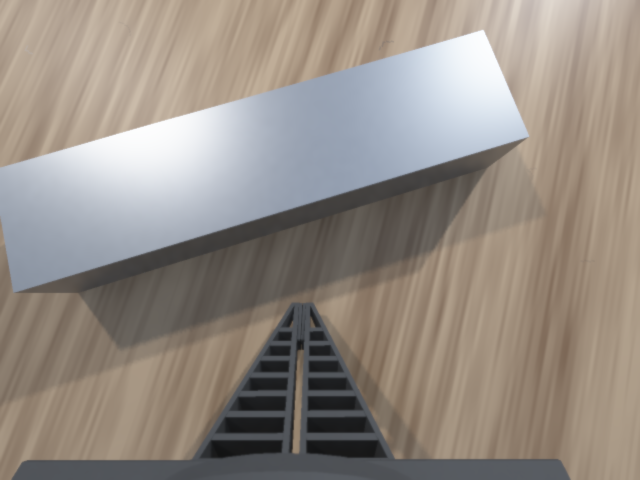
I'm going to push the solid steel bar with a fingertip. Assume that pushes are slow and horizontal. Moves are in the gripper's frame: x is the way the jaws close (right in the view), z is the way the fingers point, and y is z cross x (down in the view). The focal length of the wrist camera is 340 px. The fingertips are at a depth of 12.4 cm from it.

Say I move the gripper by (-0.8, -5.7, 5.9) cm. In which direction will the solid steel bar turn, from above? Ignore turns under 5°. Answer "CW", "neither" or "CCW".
CCW

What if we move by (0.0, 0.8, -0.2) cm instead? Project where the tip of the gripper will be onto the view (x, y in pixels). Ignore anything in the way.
(303, 327)

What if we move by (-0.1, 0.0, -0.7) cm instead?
(299, 322)
